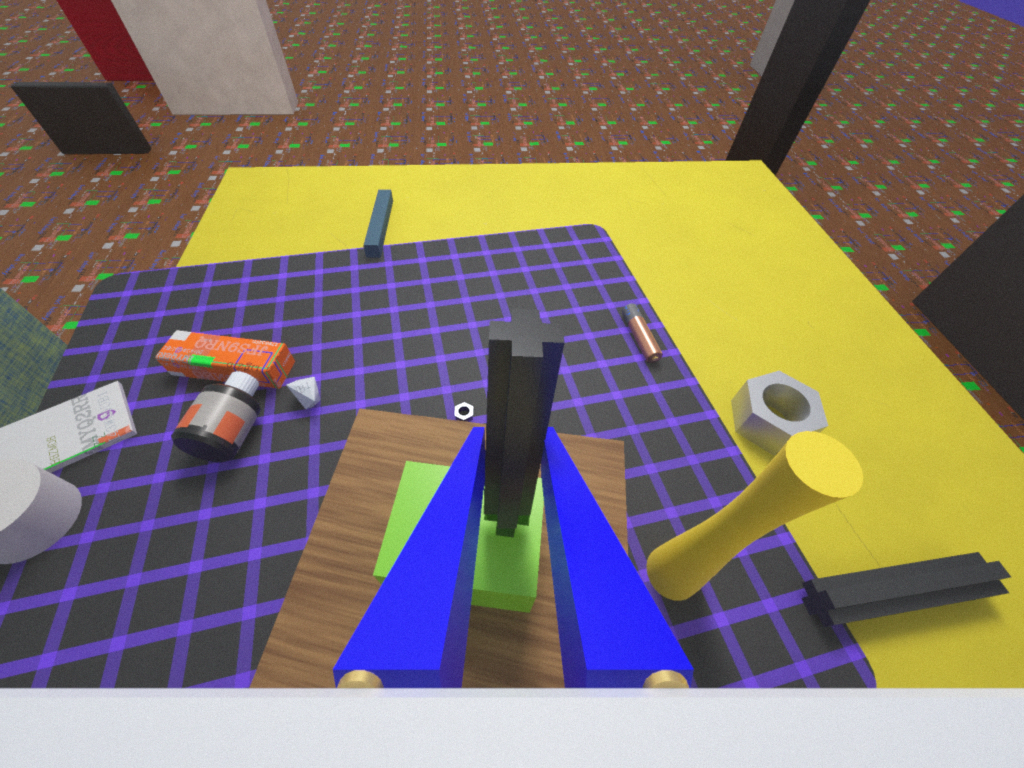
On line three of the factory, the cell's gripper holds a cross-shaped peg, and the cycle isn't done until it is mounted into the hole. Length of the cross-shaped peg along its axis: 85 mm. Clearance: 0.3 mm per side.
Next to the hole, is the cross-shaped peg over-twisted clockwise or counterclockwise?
counterclockwise

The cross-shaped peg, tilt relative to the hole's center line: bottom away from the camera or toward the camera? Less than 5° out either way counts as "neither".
Toward

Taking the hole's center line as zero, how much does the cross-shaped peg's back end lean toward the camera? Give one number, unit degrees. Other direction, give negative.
-7

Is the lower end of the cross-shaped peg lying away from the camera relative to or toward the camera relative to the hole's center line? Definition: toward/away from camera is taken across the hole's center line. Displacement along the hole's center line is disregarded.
Toward

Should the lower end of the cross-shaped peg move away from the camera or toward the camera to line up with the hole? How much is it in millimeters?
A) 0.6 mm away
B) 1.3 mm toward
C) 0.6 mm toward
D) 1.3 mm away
D

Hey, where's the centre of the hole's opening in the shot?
[507, 513]

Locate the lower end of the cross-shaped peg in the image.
[507, 506]

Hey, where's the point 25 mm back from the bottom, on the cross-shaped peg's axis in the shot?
[511, 470]

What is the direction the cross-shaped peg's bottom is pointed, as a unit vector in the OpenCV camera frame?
[-0.06, 0.69, 0.73]

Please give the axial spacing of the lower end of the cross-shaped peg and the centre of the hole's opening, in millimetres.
11.4 mm

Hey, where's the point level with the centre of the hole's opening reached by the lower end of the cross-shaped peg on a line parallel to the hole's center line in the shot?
[506, 517]
